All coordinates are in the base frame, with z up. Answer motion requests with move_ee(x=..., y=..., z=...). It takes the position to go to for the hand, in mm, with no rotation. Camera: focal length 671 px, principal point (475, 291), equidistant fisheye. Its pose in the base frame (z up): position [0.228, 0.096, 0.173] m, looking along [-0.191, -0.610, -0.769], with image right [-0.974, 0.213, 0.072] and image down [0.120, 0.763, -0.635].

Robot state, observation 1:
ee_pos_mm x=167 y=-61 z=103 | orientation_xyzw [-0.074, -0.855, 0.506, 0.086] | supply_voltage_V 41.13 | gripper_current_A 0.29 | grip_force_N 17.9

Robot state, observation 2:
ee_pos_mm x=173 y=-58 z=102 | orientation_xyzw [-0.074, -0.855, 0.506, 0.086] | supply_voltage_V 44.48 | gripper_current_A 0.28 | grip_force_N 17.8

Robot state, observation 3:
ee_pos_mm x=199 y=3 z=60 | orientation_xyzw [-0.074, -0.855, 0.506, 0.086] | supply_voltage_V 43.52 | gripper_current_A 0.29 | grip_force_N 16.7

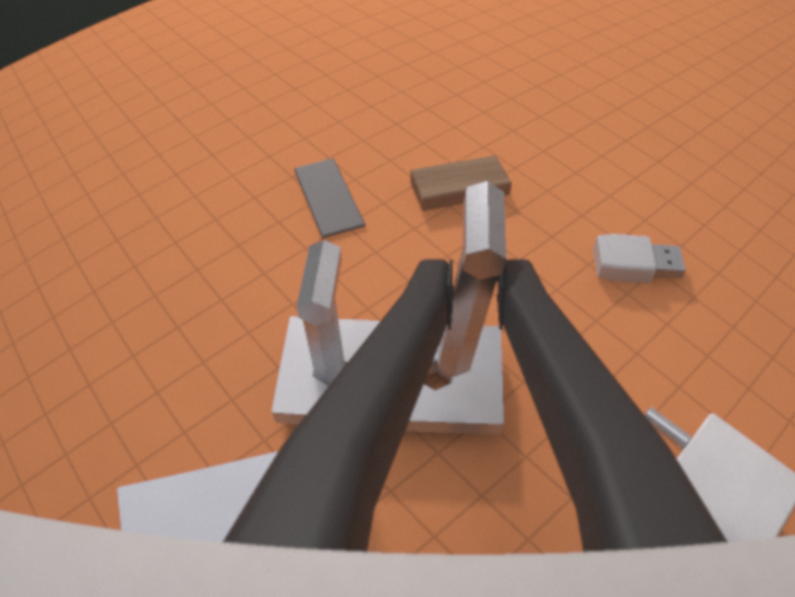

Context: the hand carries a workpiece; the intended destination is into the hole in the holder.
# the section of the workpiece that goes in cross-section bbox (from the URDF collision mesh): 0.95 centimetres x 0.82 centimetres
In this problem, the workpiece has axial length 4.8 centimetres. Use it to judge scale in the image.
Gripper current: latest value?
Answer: 0.29 A
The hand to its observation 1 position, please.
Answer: move_ee(x=167, y=-61, z=103)
